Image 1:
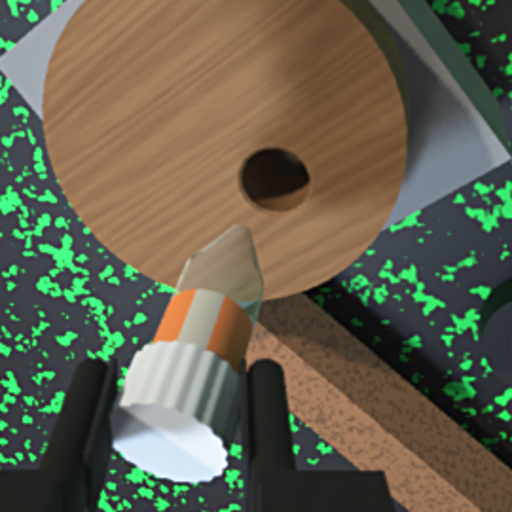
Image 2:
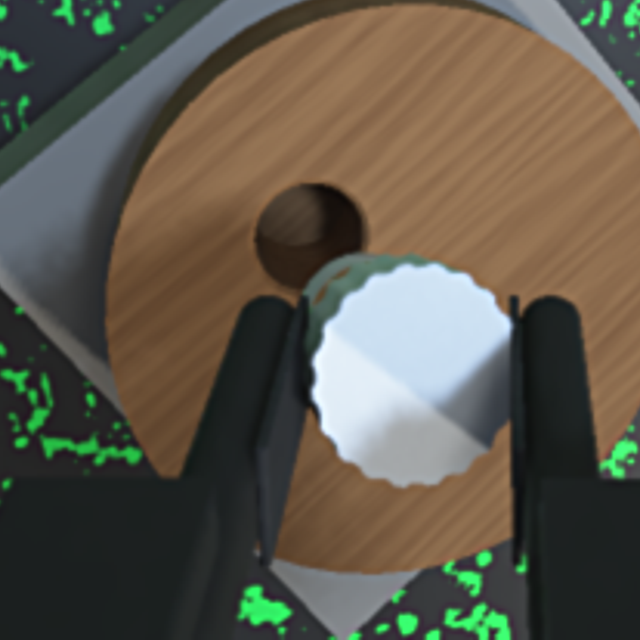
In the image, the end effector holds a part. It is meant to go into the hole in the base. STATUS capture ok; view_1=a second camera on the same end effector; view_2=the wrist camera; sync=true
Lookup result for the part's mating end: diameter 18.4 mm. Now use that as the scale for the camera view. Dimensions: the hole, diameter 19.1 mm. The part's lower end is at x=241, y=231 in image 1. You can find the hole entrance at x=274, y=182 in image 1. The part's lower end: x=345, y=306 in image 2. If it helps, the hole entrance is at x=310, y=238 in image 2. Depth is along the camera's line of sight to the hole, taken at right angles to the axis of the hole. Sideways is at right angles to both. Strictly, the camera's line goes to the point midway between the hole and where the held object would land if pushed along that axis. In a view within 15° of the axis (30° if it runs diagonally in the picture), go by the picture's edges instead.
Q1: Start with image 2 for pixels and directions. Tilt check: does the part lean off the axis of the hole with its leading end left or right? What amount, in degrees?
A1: 5° left
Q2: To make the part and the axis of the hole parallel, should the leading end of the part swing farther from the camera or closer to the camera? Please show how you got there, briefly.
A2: Leading end at x=345, y=306
50 mm back along its center line: x=406, y=362
If it were straight, that would be at x=398, y=470
The difference has a component of 92.0 px closer to the camera
At about 8.35 px/mm, that's 92.0 / 8.35 = 11.0 mm
Its back end leans asin(11.0 / 50) = 13° that way, so its leading end points farther from the camera
So: Closer
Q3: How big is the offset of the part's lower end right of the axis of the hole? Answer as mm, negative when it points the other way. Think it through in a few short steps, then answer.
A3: Leading end at x=345, y=306, hole at x=310, y=238
Gap along the axis ≈ 30.2 mm
Pushed straight in, it lands at x=324, y=241
Its miss has a component of 12.7 px right
Scale that way ≈ 5.85 px/mm
Offset = 12.7 / 5.85 = 2.2 mm
So: 2.2
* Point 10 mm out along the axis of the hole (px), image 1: x=267, y=198
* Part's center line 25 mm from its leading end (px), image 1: x=213, y=309
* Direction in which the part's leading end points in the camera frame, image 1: [0.25, -0.55, 0.80]
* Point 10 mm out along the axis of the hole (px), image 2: x=315, y=257
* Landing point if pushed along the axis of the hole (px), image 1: x=265, y=178
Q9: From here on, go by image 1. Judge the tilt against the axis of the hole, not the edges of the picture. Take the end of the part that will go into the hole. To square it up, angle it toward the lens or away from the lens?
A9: Away from the lens
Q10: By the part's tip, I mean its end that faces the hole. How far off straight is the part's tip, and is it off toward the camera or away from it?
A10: 13°, toward the camera
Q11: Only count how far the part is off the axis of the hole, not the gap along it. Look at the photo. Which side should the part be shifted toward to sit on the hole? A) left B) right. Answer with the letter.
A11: B
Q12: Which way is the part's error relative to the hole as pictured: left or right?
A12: Left
